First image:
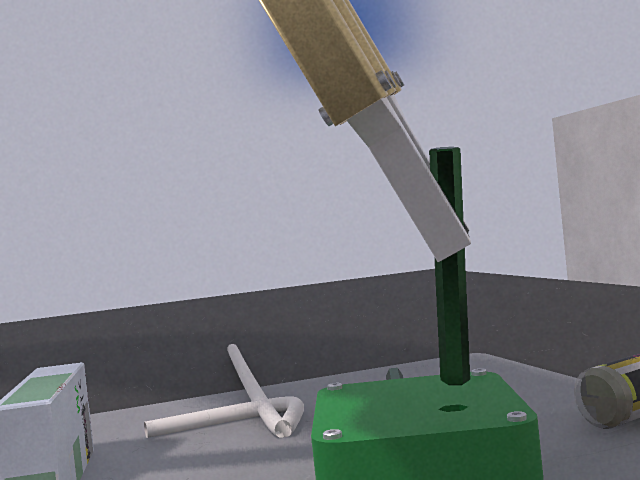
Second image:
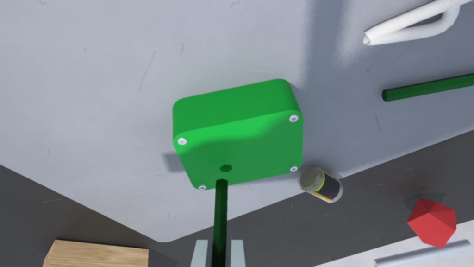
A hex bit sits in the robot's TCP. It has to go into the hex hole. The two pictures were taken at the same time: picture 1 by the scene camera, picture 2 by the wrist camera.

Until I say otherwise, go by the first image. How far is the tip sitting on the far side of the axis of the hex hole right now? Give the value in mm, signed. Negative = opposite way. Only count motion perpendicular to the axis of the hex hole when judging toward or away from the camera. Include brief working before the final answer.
The first image: tip at [455, 381], hex hole at [453, 408]
The second image: tip at [222, 181], hex hole at [226, 168]
Let g be the gap along the axis, d the offset away from the first image's camera, and s the offset to the right in the first image
s ≈ 1.2 mm
In the first image it looks 6.8 mm out along the axis: 0.97 g + 0.24 d = 6.8
In the second image it looks -3.4 mm across the axis (right is positive): 1.0 d - 0.03 s = -3.4
Solving: g = 7.8 mm, d = -3.4 mm
Answer: -3.4

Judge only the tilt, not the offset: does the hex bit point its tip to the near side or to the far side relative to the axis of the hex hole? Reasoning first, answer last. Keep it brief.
If it were straight, the hex bit would be seen about 78° from end-on
It's seen about 70° from end-on
Its rear end leans 78 - 70 = 8° to the near side, so its tip points to the far side
Answer: Far side

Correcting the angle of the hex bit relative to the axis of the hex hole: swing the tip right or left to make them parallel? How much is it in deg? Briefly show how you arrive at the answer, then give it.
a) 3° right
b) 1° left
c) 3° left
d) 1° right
Tip at [455, 381]
50 mm back along its center line: [446, 192]
If it were straight, that would be at [436, 191]
The difference has a component of 10.2 px right
At about 3.96 px/mm, that's 10.2 / 3.96 = 2.6 mm
Its rear end leans asin(2.6 / 50) = 3° that way, so its tip points left
Answer: a

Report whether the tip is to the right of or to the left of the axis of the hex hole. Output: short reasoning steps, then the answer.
Tip at [455, 381], hex hole at [453, 408]
Gap along the axis ≈ 7.8 mm
Pushed straight in, it lands at [458, 410]
Its miss has a component of 4.7 px right
Scale that way ≈ 3.82 px/mm
Offset = 4.7 / 3.82 = 1.2 mm
Answer: Right

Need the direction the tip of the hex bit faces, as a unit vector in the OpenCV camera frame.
[0.07, 0.98, 0.18]

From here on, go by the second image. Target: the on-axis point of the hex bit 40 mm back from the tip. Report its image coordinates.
[219, 253]

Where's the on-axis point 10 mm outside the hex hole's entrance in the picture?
[228, 182]

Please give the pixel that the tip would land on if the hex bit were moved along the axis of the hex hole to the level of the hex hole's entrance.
[220, 170]

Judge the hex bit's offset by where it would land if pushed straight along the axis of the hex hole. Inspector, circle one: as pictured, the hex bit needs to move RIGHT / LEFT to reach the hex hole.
Right
